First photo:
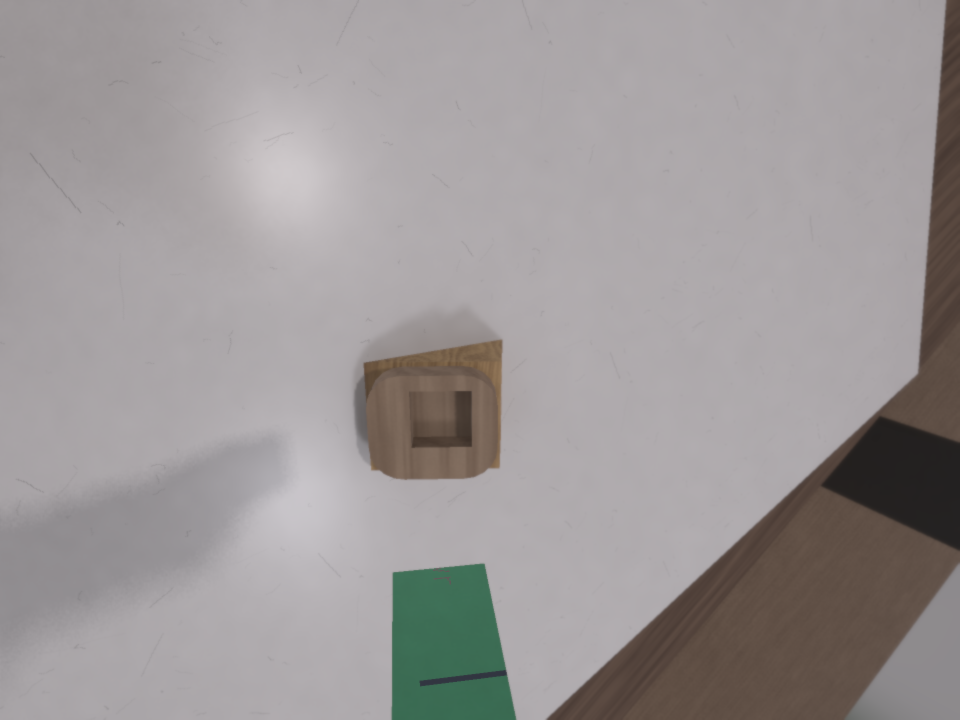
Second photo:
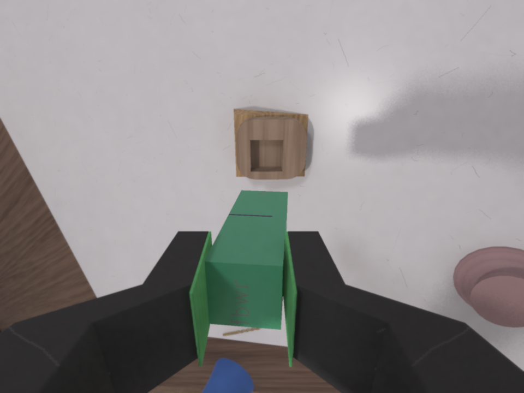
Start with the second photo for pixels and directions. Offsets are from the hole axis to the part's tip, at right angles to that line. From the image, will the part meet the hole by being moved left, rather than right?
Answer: No
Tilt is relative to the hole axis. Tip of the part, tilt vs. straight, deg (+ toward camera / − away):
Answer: -4.5°
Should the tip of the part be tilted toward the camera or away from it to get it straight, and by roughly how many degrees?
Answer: Toward the camera, 4.5°
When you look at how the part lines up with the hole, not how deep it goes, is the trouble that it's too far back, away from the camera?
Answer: No
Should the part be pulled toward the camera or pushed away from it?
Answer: pushed
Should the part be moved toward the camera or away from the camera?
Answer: away from the camera
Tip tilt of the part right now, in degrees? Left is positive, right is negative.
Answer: -6.0°
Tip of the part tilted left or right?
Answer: Right
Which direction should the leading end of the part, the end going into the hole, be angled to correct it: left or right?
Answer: left
